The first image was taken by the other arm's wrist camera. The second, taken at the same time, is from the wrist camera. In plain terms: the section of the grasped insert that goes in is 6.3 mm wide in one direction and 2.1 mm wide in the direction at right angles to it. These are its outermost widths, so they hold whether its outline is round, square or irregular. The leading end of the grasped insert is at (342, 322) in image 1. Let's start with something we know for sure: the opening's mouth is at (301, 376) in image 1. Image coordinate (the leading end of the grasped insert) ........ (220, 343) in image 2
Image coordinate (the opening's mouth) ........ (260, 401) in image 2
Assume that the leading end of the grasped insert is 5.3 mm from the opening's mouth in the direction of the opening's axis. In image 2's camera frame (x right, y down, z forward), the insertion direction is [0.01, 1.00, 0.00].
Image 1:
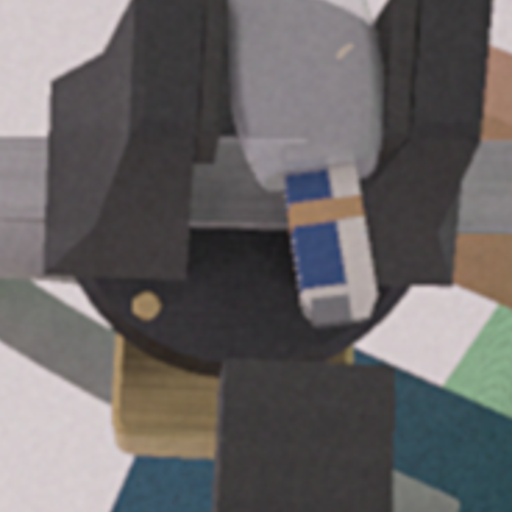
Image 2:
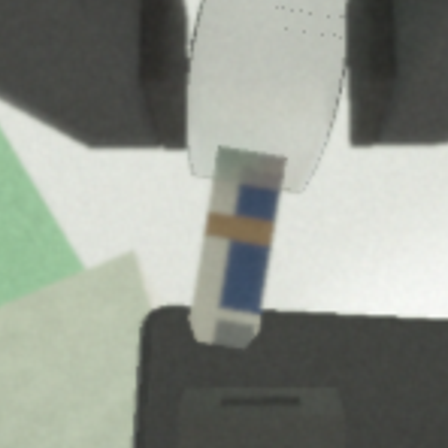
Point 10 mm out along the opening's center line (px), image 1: (304, 273)
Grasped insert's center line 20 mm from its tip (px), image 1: (310, 124)
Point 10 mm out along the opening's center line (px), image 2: (259, 291)
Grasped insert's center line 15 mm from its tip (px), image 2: (247, 181)
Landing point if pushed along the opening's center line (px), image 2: (221, 401)
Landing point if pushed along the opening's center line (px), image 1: (341, 378)
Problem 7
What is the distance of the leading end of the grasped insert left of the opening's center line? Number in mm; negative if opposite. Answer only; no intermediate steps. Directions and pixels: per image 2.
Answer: 3.6
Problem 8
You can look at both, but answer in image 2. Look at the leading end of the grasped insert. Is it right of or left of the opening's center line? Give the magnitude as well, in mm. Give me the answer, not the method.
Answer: 3.6 mm left
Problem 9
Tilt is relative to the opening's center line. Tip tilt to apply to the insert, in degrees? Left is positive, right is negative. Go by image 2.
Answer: -10°
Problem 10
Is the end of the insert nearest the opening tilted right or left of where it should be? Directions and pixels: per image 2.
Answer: left
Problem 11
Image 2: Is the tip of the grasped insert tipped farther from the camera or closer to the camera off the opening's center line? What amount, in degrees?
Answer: 0°
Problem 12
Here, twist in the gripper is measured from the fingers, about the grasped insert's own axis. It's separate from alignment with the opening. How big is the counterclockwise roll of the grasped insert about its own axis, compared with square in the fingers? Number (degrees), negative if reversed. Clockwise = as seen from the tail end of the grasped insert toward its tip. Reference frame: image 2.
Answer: 0
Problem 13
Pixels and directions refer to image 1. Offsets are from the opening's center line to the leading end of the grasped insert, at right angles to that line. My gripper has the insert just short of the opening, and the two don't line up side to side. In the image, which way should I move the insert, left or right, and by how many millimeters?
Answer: Left, 3.5 mm
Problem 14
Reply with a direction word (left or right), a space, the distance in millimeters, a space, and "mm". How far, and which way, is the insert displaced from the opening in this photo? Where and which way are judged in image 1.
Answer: right 3.5 mm
